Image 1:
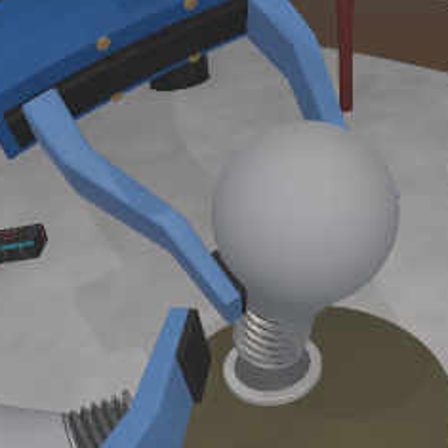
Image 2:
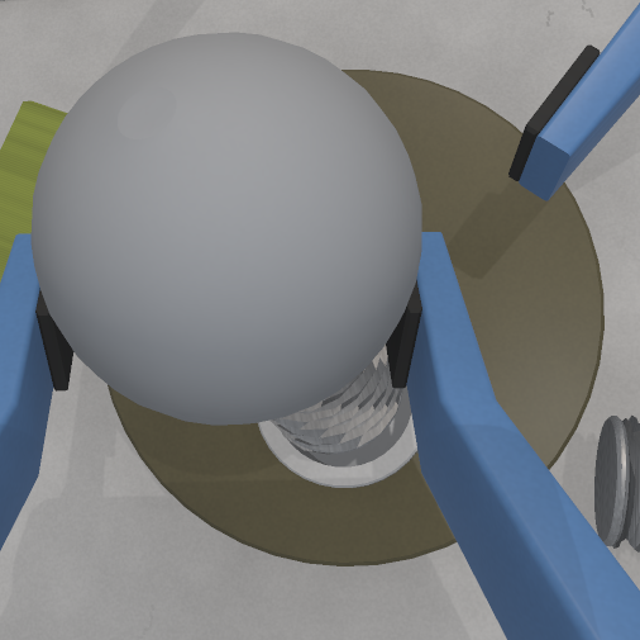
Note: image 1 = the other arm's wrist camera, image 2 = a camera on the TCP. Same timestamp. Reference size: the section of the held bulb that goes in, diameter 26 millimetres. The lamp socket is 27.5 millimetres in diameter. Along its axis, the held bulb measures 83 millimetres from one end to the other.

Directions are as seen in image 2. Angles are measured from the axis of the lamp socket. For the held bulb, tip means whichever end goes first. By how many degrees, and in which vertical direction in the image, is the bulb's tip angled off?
16° down
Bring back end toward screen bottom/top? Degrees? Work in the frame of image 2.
Toward screen bottom, 16°
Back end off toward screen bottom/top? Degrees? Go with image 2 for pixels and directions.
Toward screen top, 16°
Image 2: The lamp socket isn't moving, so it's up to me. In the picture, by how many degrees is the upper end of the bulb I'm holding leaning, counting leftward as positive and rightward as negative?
9°
